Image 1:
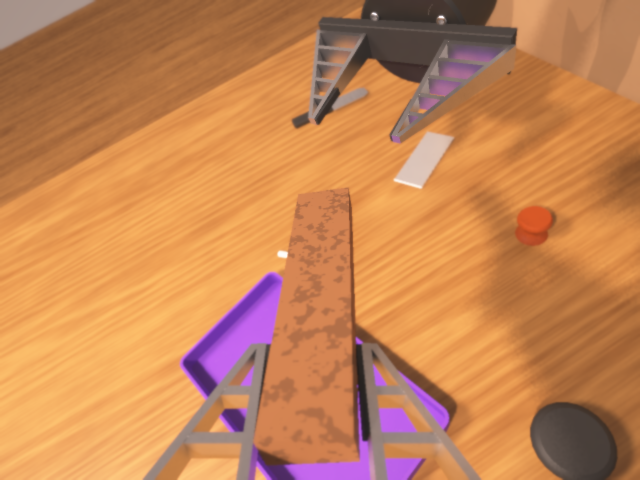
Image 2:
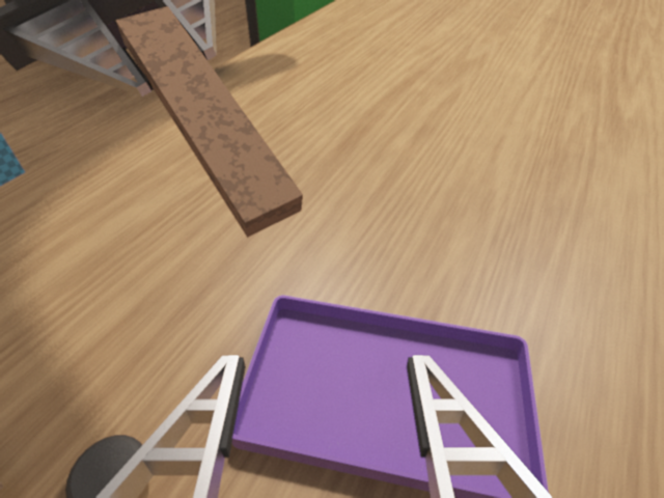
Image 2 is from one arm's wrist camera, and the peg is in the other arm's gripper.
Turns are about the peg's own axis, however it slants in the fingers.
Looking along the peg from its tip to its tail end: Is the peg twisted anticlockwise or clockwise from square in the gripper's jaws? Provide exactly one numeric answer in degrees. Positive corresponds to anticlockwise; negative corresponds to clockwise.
-11
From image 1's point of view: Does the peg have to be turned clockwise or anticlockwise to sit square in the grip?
clockwise
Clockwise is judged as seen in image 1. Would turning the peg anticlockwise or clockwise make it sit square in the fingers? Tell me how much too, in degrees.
clockwise, 11°
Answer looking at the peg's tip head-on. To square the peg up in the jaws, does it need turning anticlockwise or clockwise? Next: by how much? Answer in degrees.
anticlockwise, 11°
